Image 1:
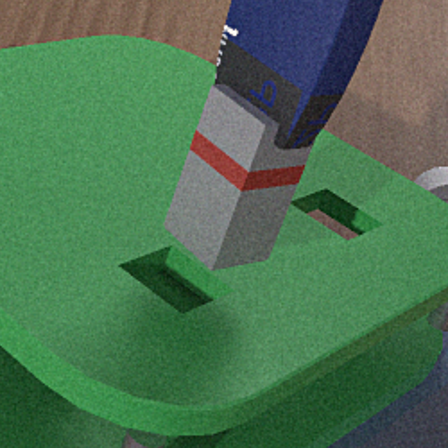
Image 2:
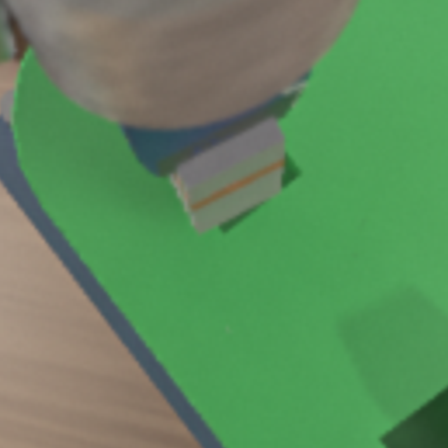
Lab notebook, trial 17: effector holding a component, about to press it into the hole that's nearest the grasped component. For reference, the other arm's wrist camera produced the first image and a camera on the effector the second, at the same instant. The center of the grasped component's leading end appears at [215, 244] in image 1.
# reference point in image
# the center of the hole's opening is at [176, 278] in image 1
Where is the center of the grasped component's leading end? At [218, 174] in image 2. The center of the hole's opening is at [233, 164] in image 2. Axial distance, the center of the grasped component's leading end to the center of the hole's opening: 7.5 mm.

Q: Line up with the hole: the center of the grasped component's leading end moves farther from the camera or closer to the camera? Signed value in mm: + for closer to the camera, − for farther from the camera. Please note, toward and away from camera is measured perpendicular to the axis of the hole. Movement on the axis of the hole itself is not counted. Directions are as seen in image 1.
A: 0
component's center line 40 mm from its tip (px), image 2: [205, 53]
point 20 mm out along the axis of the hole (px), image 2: [230, 115]
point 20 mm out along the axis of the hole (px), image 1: [218, 160]
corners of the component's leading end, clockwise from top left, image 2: [160, 154], [238, 114], [277, 193], [199, 232]
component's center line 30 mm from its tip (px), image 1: [284, 56]
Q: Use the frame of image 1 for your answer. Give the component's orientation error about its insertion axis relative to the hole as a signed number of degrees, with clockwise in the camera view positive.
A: 10.8°
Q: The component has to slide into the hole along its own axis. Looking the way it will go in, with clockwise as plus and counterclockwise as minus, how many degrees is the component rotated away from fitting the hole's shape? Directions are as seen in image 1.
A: +10.8°
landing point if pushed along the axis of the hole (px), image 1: [199, 287]
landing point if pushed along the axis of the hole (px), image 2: [220, 189]
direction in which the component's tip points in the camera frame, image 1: [-0.27, 0.88, 0.39]
